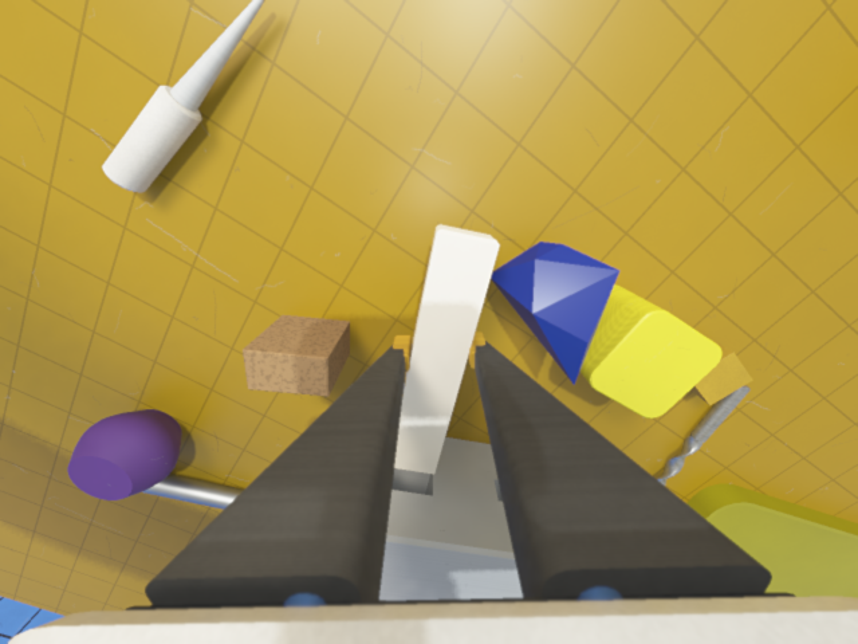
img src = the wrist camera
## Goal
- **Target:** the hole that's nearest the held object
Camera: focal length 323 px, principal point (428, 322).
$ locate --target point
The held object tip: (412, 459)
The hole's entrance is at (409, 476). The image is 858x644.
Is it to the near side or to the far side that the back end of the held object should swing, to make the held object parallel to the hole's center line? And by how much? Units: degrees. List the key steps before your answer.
Leading end at (412, 459)
50 mm back along its center line: (433, 369)
If it were straight, that would be at (433, 369)
The difference has a component of 0.0 px to the near side
At about 1.25 px/mm, that's 0.0 / 1.25 = 0.0 mm
Its back end leans asin(0.0 / 50) = 0° that way
Final answer: 0°
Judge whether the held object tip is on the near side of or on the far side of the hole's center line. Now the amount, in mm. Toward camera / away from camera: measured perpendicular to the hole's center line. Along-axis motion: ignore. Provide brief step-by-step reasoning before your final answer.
Leading end at (412, 459), hole at (409, 476)
Gap along the axis ≈ 6.5 mm
Pushed straight in, it lands at (409, 469)
Its miss has a component of 6.8 px to the far side
Scale that way ≈ 1.73 px/mm
Offset = 6.8 / 1.73 = 3.9 mm
Final answer: 3.9 mm to the far side
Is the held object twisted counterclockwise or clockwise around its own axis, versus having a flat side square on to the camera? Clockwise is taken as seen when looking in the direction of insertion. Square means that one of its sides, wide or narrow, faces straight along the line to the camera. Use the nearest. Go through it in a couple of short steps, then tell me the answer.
Across its leading end, its midline runs from (392, 456) to (431, 462)
Square to the camera, that would run from (393, 454) to (431, 464)
So it's rolled about 7° counterclockwise
Final answer: counterclockwise
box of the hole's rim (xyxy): [382, 458, 432, 495]
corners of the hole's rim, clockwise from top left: (387, 458), (432, 465), (432, 495), (382, 488)
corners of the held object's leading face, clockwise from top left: (394, 445), (431, 451), (431, 473), (391, 467)
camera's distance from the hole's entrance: 16.7 cm
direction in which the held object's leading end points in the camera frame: [-0.20, 0.90, 0.38]
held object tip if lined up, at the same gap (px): (411, 466)
